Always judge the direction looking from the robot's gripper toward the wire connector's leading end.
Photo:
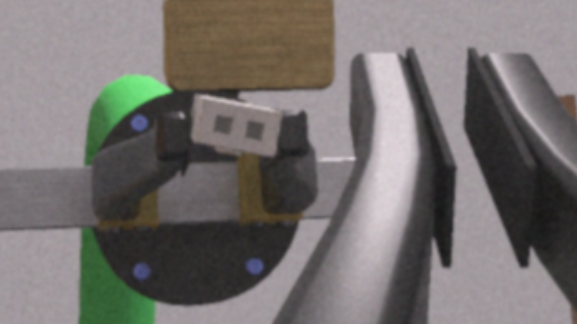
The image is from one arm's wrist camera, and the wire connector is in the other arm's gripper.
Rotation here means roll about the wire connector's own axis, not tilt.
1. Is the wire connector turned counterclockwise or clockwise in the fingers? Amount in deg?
Counterclockwise, 12°
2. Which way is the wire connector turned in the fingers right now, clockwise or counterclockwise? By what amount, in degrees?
Counterclockwise, 12°
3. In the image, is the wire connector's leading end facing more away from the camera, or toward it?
Toward
